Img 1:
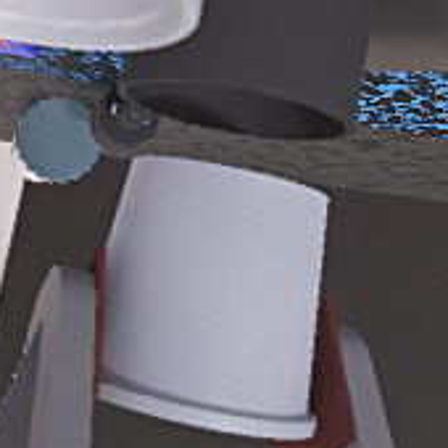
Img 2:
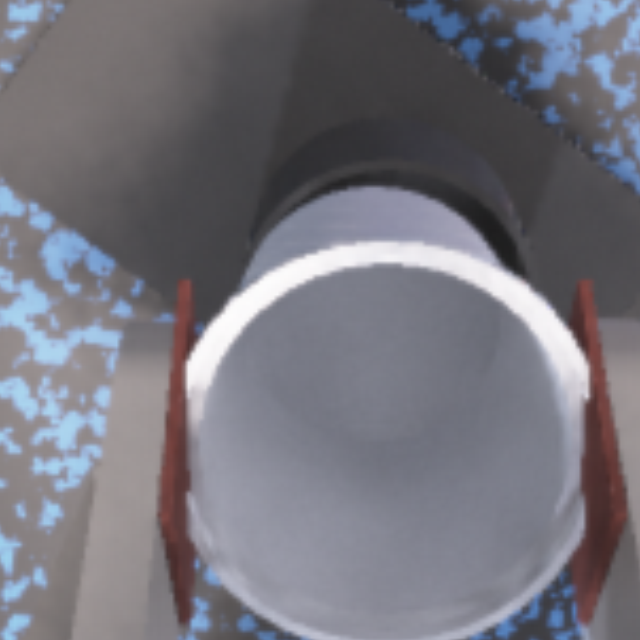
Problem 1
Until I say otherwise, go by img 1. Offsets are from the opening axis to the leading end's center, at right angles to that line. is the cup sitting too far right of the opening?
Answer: yes
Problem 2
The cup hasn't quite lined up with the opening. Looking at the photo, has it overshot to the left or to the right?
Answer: It has overshot to the right.
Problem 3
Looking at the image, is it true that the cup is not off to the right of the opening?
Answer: No
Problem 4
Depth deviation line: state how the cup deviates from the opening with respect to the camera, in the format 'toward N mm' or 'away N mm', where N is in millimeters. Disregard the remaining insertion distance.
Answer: away 3 mm
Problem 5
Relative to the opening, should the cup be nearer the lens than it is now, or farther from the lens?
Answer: Nearer
